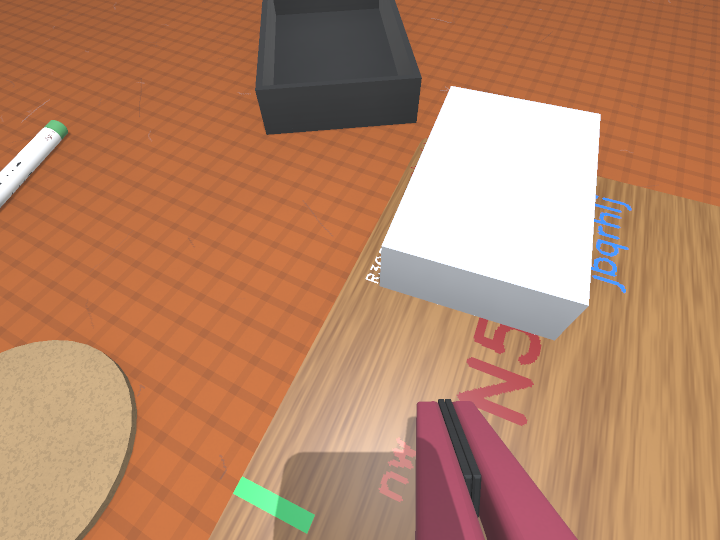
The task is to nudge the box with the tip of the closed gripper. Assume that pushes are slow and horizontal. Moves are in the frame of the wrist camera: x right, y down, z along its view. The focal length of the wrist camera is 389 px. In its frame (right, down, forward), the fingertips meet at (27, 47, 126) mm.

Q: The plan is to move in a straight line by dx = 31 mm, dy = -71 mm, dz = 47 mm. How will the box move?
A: It slides along with almost no turn.

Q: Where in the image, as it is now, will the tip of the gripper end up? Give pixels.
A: (491, 217)

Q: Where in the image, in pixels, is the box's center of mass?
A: (495, 195)

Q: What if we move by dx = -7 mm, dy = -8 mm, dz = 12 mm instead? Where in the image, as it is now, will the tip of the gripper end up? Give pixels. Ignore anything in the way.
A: (416, 379)

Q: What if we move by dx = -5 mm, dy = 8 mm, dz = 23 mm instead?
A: (416, 413)

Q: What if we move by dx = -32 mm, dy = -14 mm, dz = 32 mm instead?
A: (348, 351)

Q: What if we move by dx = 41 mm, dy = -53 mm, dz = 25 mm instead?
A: (536, 255)

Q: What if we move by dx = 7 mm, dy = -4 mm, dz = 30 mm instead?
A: (444, 377)
